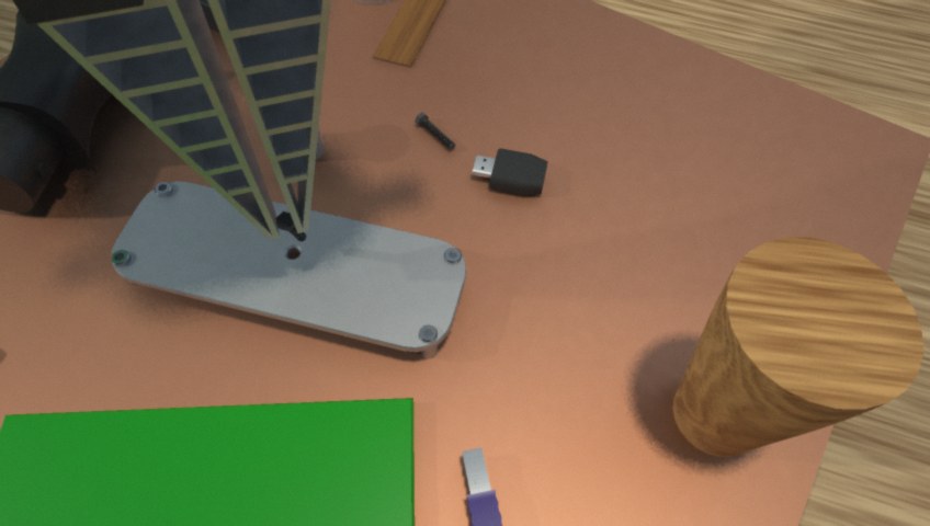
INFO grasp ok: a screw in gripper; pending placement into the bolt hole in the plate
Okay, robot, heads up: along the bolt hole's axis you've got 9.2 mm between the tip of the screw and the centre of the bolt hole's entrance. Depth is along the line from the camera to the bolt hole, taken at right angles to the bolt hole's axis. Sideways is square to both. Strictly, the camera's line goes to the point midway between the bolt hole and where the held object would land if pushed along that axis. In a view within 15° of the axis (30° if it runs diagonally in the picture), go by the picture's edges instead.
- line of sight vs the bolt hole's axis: 34°
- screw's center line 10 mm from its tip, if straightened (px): (294, 217)
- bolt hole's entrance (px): (293, 252)
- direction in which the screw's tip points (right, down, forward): [-0.01, 0.20, 0.98]
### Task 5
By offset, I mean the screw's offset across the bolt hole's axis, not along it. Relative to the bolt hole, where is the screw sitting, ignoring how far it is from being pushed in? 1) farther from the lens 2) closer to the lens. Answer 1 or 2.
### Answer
2
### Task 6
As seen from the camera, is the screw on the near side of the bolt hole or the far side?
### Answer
near
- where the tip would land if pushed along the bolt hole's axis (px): (307, 253)
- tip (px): (301, 237)
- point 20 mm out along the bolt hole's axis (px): (277, 214)
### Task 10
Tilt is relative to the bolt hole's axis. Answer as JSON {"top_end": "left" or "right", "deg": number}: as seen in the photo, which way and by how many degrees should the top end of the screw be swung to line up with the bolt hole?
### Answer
{"top_end": "right", "deg": 8}
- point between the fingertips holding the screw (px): (286, 222)
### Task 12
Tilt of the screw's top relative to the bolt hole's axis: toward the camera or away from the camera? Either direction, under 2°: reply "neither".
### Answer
toward
